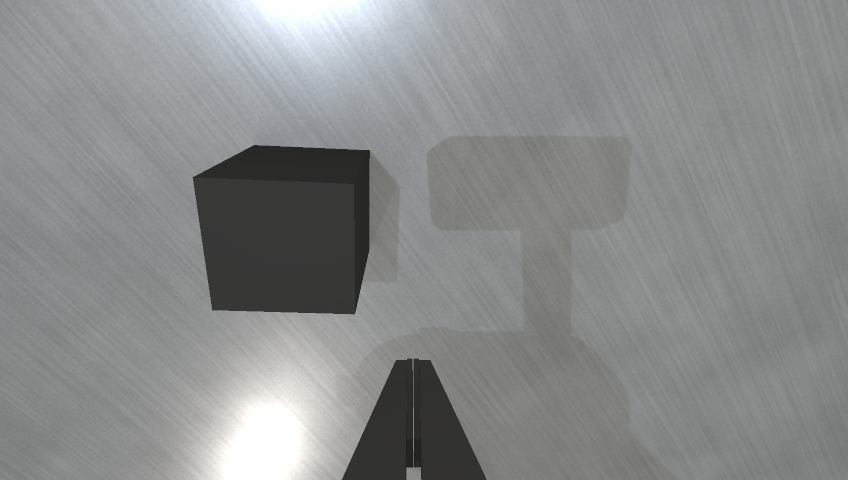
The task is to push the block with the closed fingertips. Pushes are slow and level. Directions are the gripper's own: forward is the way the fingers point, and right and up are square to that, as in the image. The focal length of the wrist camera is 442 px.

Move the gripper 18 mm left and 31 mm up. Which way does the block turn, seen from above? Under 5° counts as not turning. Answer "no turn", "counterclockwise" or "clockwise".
counterclockwise
